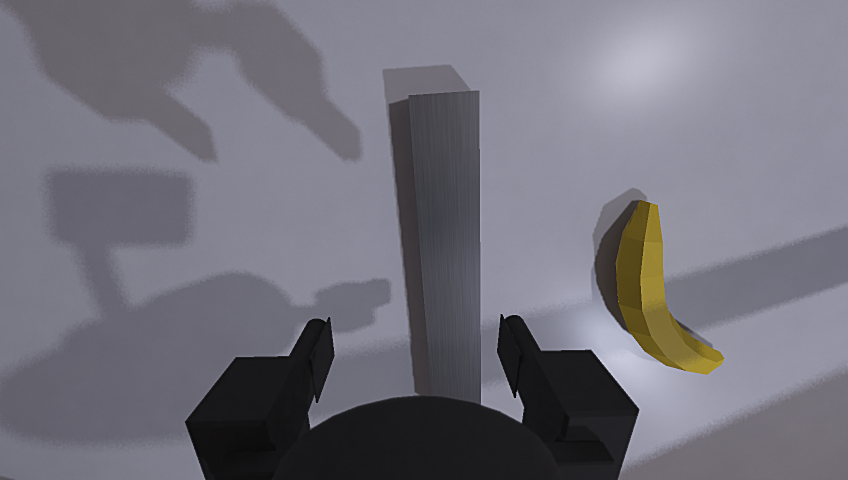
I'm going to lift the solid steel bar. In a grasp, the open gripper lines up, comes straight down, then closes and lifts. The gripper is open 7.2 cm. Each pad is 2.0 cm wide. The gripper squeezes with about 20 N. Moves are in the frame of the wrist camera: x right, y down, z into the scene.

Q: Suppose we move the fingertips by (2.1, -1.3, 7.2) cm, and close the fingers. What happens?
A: It's held firmly, and lifts cleanly.

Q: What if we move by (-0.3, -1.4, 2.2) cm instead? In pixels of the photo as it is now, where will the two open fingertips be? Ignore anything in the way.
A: (340, 294) and (482, 292)

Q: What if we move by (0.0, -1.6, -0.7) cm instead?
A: (327, 302) and (502, 299)

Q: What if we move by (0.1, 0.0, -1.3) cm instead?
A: (325, 347) and (510, 343)

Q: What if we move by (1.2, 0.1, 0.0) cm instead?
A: (360, 338) and (526, 334)

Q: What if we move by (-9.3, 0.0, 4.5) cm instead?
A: (194, 311) and (320, 309)

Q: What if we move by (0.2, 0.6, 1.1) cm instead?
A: (343, 342) and (497, 339)

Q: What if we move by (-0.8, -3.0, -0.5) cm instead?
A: (309, 267) and (482, 265)

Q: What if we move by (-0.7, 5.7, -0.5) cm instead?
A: (311, 476) and (483, 470)
